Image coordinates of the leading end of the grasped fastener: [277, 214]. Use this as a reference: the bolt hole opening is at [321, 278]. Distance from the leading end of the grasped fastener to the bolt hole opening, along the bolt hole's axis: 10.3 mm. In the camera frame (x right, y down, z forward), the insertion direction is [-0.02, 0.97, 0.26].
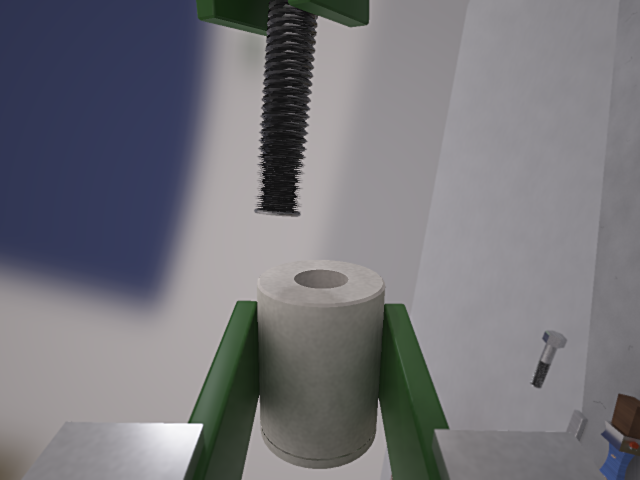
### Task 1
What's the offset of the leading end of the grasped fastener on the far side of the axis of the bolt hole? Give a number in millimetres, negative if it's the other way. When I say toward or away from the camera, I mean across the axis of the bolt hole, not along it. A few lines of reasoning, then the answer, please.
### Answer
Tip at [277, 214], bolt hole at [321, 278]
Gap along the axis ≈ 10.3 mm
Pushed straight in, it lands at [277, 273]
Its miss has a component of 4.9 px away from the camera
Scale that way ≈ 2.04 px/mm
Offset = 4.9 / 2.04 = 2.4 mm
Answer: 2.4
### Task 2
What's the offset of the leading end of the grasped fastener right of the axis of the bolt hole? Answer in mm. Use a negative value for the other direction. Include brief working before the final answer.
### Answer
Tip at [277, 214], bolt hole at [321, 278]
Gap along the axis ≈ 10.3 mm
Pushed straight in, it lands at [277, 273]
Its miss has a component of 43.2 px left
Scale that way ≈ 5.94 px/mm
Offset = 43.2 / 5.94 = 7.3 mm
Answer: -7.3
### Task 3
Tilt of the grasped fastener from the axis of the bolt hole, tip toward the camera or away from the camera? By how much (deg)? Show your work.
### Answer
If it were straight, the grasped fastener would be seen about 79° from end-on
It's seen about 86° from end-on
Its back end leans 86 - 79 = 7° away from the camera, so its tip points toward the camera
Answer: Toward, 7 deg
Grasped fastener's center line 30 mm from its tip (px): [292, 22]
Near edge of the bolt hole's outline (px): [322, 288]
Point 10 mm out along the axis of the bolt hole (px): [322, 219]
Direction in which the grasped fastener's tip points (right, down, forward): [-0.09, 0.99, 0.11]
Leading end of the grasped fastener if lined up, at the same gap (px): [322, 217]
